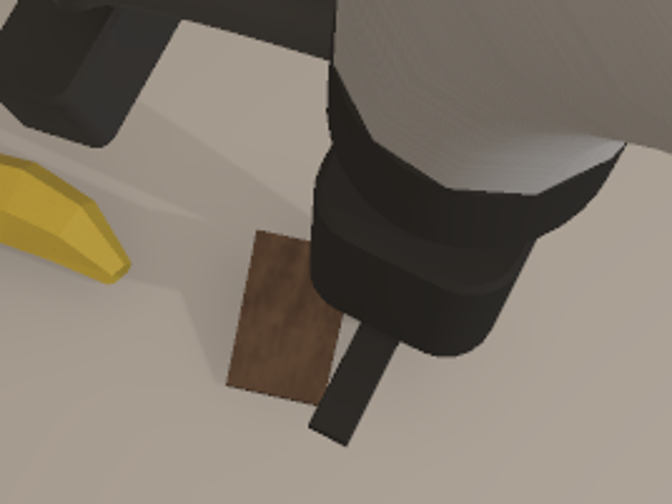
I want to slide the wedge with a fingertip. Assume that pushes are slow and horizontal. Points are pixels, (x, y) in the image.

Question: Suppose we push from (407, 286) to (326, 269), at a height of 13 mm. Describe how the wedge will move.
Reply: It slides, and turns counterclockwise by about 25° (seen from above).
